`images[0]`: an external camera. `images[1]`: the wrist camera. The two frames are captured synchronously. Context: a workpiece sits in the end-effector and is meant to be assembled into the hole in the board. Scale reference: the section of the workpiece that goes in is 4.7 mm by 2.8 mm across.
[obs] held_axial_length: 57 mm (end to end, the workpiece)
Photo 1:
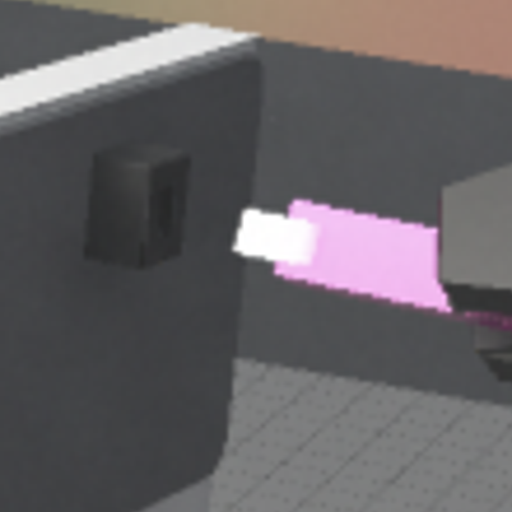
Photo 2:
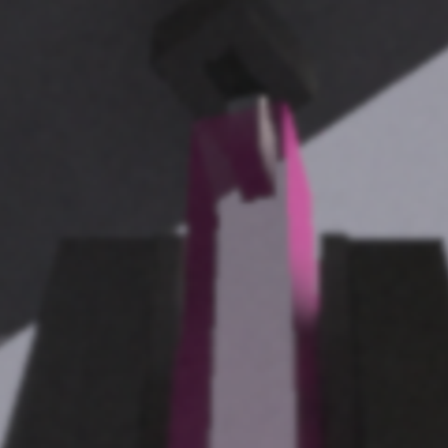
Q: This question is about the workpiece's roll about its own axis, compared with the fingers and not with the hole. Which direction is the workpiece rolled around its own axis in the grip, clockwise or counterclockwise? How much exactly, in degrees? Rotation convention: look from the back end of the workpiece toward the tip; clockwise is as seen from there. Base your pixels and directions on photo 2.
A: Counterclockwise, 15°
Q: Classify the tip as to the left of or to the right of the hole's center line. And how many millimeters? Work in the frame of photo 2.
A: Right, 1.6 mm
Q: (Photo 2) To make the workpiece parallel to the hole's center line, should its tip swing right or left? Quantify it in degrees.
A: 0°
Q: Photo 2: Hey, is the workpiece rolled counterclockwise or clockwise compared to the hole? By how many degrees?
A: Clockwise, 21°
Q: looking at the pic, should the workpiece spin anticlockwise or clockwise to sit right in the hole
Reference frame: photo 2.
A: anticlockwise
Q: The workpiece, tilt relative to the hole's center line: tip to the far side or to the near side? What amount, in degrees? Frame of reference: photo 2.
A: 0°
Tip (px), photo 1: [244, 232]
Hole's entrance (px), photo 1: [167, 211]
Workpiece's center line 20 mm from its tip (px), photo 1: [406, 266]
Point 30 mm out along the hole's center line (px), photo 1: [407, 262]
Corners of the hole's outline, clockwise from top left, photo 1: [162, 190], [176, 185], [171, 231], [158, 236]
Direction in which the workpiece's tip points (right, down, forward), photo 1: [-0.90, -0.20, 0.38]
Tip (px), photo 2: [252, 121]
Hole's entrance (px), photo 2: [233, 80]
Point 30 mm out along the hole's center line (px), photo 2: [232, 251]
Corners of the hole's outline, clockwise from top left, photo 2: [200, 69], [231, 47], [266, 92], [236, 112]
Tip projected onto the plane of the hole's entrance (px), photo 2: [251, 68]
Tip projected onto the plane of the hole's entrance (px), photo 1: [159, 214]
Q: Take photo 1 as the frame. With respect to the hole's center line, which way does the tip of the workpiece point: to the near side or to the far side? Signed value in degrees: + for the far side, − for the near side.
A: -1
